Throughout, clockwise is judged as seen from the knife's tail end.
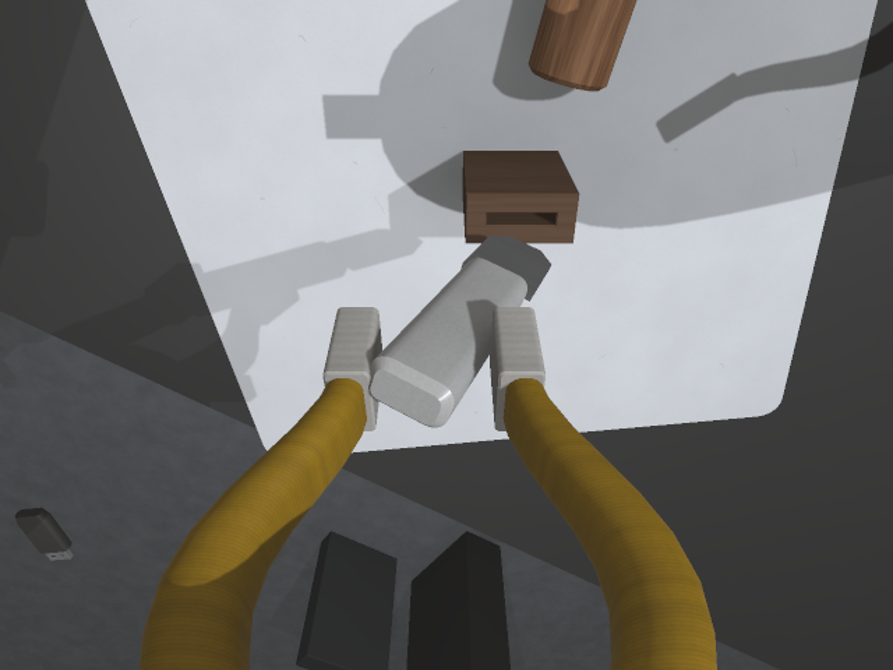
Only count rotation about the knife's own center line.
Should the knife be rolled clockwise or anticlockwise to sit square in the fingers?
anticlockwise
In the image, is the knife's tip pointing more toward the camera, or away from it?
away
